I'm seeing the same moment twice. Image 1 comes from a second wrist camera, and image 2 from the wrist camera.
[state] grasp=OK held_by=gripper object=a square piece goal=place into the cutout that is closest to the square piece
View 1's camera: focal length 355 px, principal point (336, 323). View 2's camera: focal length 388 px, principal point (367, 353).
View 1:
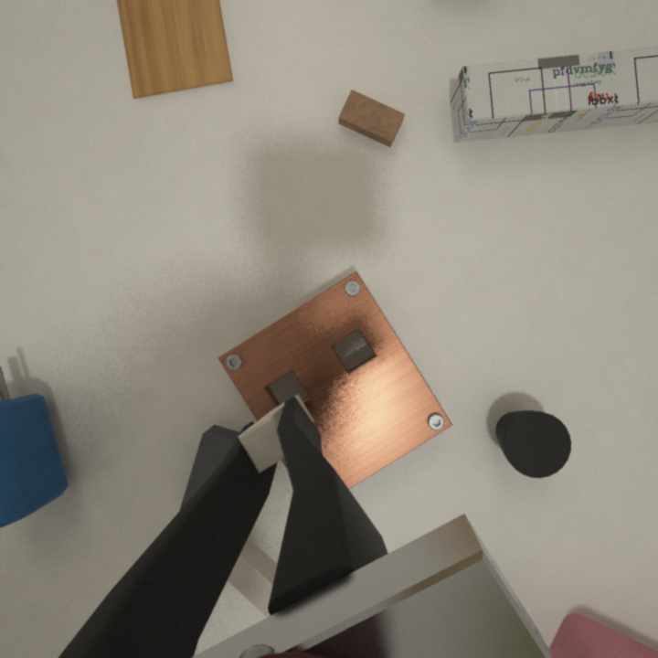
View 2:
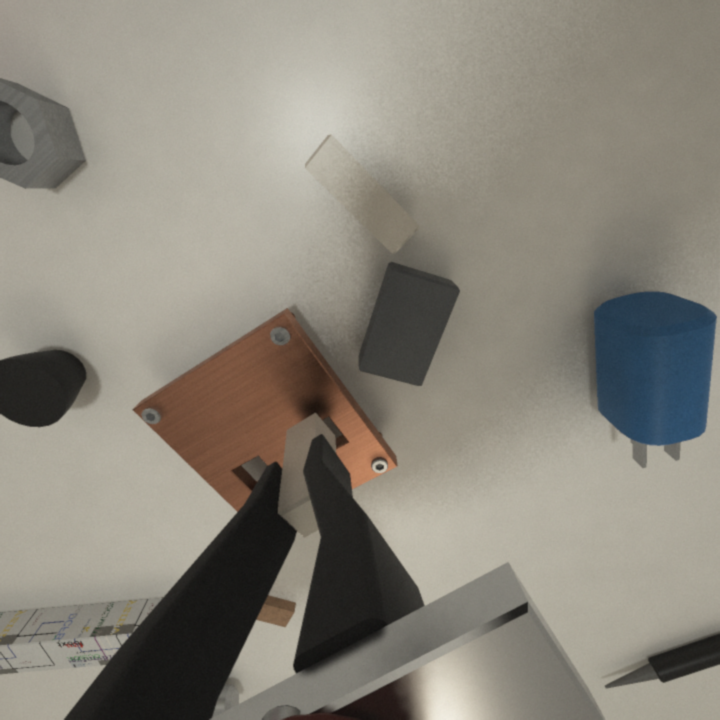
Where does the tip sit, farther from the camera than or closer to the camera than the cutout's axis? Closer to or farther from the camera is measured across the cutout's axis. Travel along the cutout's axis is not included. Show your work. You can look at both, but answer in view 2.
View 2: tip at (311, 431), cutout at (323, 437)
View 1: tip at (293, 414), cutout at (286, 392)
Let g be the gap along the axis, d the offset away from view 2's camera, and s the offset to the right in view 2
s ≈ -5.0 mm
In view 2 it looks -1.9 mm out along the axis: 0.59 g + 0.81 d + 0.02 s = -1.9
In view 1 it looks 5.3 mm out along the axis: 0.24 g - 0.86 d + 0.45 s = 5.3
Solving: g = 6.5 mm, d = -7.0 mm
Answer: closer

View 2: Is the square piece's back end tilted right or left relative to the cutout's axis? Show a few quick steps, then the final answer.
Tip at (311, 431)
30 mm back along its center line: (310, 492)
If it were straight, that would be at (301, 490)
The difference has a component of 9.2 px right
At about 3.39 px/mm, that's 9.2 / 3.39 = 2.7 mm
Its back end leans asin(2.7 / 30) = 5° that way, so its tip points left
Answer: right

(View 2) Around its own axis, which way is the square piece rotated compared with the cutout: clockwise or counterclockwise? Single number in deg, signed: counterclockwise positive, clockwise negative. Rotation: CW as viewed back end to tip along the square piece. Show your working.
Across its tip, its midline runs from (299, 438) to (323, 424)
Matched to the cutout, that would run from (299, 438) to (323, 424)
So it's rolled about 0°
Answer: 0

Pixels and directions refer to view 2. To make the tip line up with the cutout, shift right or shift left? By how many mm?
right, 5.0 mm
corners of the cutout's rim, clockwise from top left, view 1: (264, 387), (291, 370), (308, 397), (281, 414)
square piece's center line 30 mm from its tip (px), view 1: (273, 435)
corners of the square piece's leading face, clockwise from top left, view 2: (290, 428), (314, 414), (331, 433), (307, 447)
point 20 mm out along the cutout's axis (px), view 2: (319, 472)
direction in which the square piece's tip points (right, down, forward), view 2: [-0.12, -0.43, 0.90]
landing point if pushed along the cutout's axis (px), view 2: (313, 421)
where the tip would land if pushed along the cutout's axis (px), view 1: (295, 410)
